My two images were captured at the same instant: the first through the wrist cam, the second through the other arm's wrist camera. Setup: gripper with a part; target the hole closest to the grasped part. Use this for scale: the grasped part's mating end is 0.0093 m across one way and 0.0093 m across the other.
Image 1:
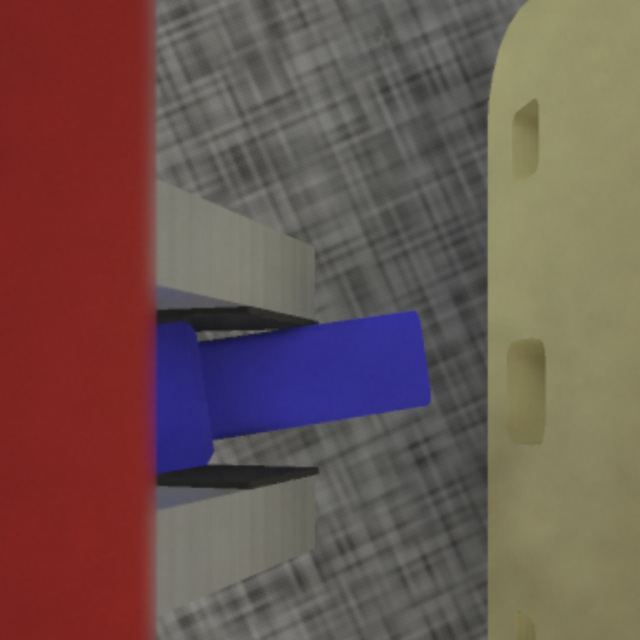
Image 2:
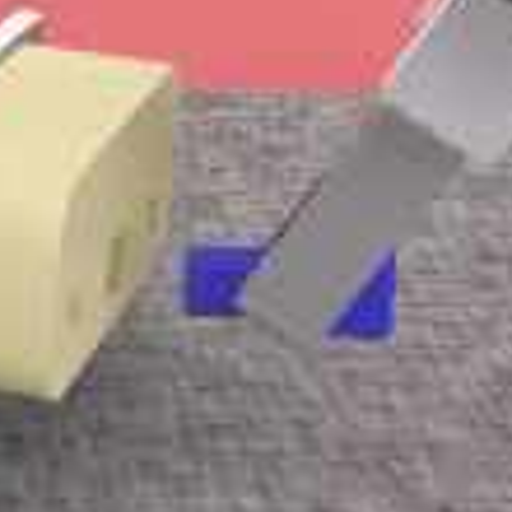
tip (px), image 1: [408, 359]
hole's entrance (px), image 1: [525, 391]
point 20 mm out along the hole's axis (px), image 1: [329, 391]
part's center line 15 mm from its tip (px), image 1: [263, 381]
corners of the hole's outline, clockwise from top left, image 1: [506, 342], [545, 336], [545, 447], [506, 442]
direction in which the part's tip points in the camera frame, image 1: [0.97, -0.15, 0.18]
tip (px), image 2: [185, 280]
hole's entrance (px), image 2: [116, 262]
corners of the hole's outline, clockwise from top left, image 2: [127, 222], [121, 281], [105, 303], [111, 243]
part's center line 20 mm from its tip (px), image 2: [314, 283]
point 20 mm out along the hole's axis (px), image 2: [238, 284]
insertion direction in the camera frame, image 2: [-0.91, -0.18, 0.36]
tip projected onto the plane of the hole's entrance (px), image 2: [111, 267]
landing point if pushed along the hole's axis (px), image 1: [526, 360]
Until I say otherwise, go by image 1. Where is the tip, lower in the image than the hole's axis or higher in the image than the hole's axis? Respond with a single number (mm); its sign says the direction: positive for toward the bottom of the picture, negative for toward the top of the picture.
-3.2
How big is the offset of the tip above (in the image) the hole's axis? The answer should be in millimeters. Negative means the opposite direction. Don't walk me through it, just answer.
3.2
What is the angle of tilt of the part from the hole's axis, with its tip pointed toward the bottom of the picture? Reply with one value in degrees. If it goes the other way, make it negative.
-9
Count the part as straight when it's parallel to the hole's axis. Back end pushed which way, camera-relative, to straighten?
Away from the camera.
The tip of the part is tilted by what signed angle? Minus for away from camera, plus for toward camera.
-6°
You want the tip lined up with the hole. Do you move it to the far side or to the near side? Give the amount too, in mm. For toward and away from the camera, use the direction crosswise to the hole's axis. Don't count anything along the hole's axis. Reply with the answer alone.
0.3 mm to the far side
